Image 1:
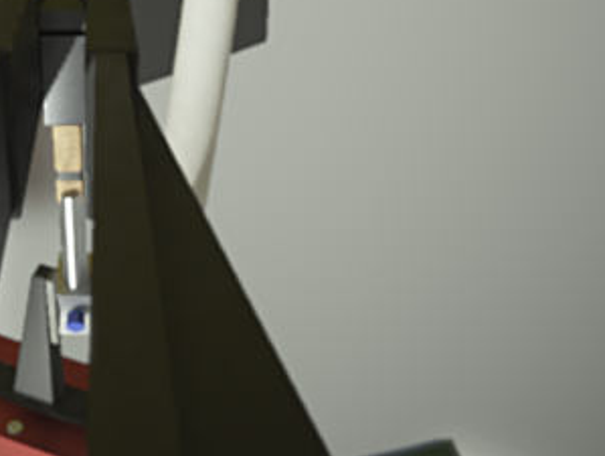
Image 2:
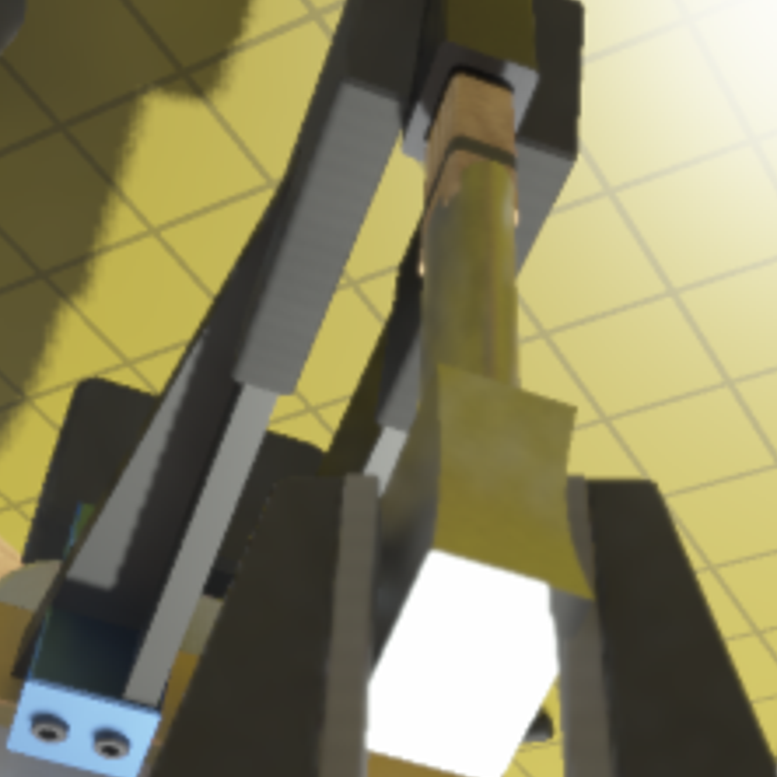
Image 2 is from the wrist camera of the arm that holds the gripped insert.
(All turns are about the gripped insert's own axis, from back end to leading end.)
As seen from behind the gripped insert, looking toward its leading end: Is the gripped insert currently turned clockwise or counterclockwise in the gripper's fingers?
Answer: clockwise
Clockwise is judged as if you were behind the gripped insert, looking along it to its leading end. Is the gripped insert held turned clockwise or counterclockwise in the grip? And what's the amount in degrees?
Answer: clockwise, 20 deg
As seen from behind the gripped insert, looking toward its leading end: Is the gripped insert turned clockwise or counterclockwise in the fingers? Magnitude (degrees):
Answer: clockwise, 20 deg
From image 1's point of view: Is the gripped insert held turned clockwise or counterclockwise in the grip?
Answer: counterclockwise
